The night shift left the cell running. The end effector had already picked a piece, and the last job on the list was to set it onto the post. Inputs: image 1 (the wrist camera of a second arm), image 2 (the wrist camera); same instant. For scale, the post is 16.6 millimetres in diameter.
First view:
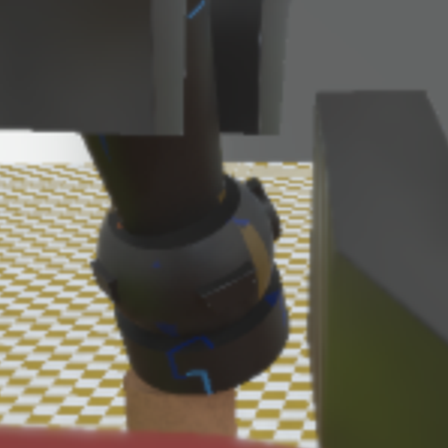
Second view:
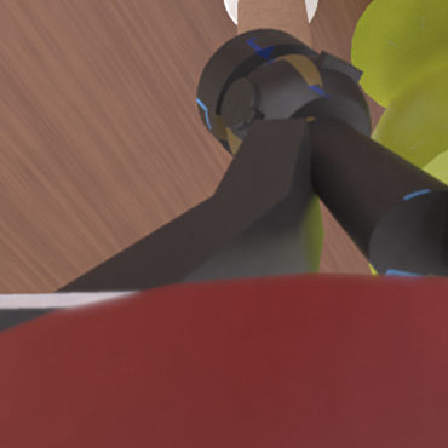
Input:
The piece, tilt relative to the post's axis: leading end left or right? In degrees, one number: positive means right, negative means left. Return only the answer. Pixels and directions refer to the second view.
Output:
-24
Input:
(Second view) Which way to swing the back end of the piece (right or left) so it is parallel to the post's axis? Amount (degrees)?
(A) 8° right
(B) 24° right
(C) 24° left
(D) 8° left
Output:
C
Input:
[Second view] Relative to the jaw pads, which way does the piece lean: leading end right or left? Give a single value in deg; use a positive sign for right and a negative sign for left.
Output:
-36
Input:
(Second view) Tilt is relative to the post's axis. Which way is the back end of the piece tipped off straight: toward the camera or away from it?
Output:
The back end is tipped toward the camera.
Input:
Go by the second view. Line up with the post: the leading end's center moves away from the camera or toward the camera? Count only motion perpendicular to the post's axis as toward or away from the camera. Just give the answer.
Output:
away
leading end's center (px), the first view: [208, 336]
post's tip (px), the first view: [178, 374]
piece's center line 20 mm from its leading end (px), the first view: [181, 234]
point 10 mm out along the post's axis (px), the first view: [175, 311]
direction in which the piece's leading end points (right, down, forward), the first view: [0.19, 0.77, 0.61]
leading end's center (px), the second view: [259, 90]
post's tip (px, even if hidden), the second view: [278, 90]
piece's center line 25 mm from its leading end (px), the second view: [323, 146]
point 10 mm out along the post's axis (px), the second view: [280, 116]
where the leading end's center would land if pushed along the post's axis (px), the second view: [258, 77]
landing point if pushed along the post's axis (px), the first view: [209, 369]
